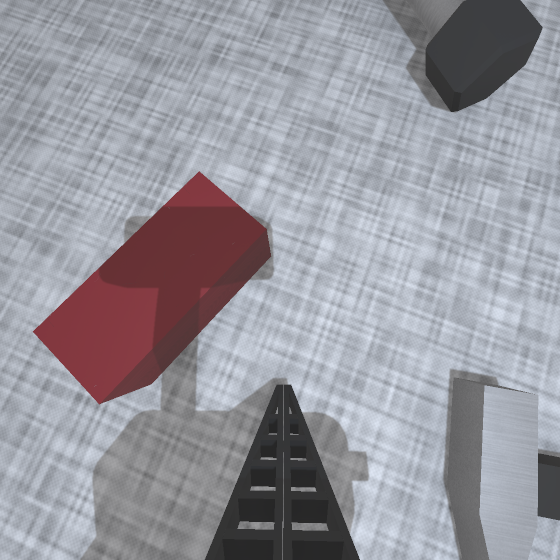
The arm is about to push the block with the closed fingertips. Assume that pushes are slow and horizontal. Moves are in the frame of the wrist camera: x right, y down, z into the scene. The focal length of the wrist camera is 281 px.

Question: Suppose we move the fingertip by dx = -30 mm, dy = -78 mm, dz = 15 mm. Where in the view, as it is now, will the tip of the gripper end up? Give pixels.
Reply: [235, 255]

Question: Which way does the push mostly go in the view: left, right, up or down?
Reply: up

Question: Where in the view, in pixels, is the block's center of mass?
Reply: [173, 287]

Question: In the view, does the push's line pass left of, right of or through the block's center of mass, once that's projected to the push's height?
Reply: Right of it

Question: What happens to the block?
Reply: It slides, and turns counterclockwise by about 20° (seen from above).
